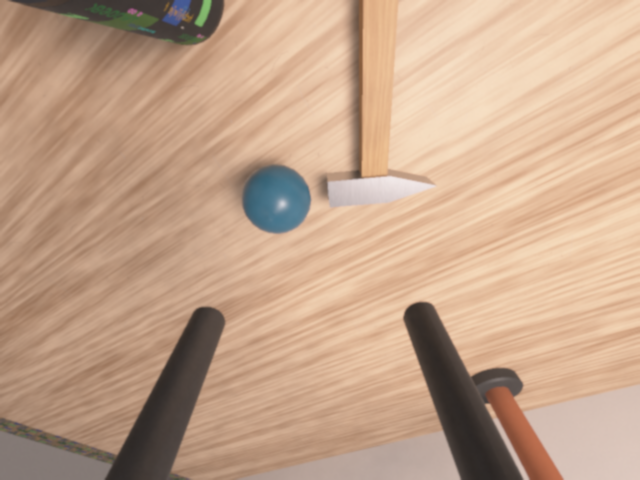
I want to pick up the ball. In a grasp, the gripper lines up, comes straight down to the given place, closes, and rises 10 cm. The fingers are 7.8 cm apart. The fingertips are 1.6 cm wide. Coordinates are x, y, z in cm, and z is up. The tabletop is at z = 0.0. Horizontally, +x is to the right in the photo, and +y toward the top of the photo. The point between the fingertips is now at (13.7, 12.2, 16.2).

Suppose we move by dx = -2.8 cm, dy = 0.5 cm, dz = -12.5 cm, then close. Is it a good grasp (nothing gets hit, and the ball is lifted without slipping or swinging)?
Yes
